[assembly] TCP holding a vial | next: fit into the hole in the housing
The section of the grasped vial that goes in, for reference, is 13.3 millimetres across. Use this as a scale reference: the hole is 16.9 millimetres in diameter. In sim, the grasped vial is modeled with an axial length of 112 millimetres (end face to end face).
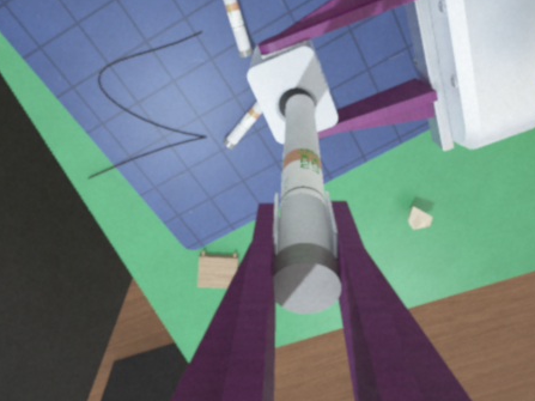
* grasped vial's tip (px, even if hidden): (300, 107)
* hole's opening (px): (296, 105)
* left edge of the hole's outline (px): (278, 107)
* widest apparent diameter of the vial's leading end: 25 px
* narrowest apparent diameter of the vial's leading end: 24 px
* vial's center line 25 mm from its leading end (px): (300, 129)
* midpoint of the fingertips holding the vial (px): (302, 216)
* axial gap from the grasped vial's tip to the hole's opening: 0 mm
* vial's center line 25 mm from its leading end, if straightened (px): (301, 128)
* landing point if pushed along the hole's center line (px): (299, 106)
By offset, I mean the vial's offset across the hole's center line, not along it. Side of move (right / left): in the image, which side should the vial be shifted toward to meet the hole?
Left
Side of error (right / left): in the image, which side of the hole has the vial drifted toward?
Right
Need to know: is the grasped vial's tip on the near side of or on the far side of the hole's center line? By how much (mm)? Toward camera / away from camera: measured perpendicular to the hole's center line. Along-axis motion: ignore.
far side, 1 mm
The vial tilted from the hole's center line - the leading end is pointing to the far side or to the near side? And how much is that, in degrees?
near side, 1°
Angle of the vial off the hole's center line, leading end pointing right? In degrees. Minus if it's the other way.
+1
